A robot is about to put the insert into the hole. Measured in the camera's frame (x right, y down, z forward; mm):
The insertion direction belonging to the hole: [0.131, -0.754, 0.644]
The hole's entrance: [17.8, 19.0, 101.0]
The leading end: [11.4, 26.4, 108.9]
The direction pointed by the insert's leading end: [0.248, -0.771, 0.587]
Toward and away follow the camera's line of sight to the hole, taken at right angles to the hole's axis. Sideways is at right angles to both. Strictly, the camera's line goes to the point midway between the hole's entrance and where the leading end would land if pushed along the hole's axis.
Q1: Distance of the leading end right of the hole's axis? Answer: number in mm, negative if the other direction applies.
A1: -7.1
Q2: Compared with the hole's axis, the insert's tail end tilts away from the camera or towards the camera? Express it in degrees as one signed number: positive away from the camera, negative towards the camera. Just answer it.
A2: 3
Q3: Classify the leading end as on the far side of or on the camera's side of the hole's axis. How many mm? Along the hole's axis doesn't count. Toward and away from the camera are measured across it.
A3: Far side, 10.3 mm
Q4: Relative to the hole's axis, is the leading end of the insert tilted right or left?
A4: Right
